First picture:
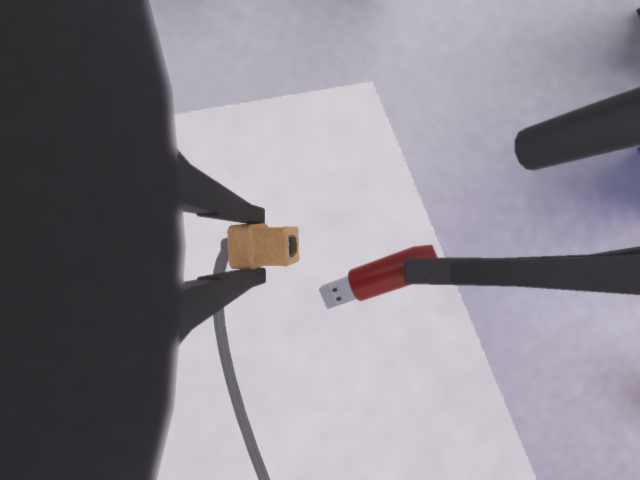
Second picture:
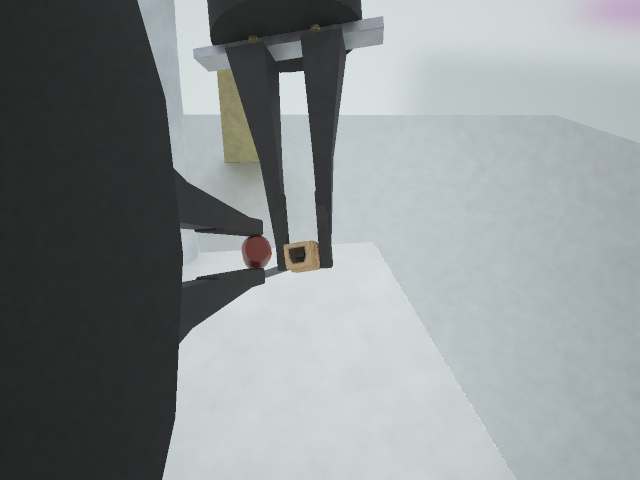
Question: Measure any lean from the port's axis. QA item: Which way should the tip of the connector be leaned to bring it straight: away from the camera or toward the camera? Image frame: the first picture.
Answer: The tip should be leaned 3° toward the camera.

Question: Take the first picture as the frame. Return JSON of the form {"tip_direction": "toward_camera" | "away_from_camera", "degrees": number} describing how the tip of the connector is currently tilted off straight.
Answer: {"tip_direction": "away_from_camera", "degrees": 3}

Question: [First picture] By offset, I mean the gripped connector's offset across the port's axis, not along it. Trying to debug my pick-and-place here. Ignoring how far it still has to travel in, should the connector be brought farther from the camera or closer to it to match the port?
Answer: Closer

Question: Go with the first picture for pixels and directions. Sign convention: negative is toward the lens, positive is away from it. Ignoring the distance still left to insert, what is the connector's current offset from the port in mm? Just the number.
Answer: 2.9

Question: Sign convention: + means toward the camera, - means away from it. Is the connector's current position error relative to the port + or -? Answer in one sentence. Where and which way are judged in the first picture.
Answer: The error is -.

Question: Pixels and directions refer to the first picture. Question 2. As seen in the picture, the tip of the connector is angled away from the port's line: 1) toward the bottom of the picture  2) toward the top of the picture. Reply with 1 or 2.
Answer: 1

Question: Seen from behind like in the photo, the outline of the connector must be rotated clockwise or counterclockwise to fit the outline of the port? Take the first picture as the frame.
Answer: clockwise

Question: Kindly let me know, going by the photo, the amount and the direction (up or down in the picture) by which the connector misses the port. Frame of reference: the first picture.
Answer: Down, 18.3 mm

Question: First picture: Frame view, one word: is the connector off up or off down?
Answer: down
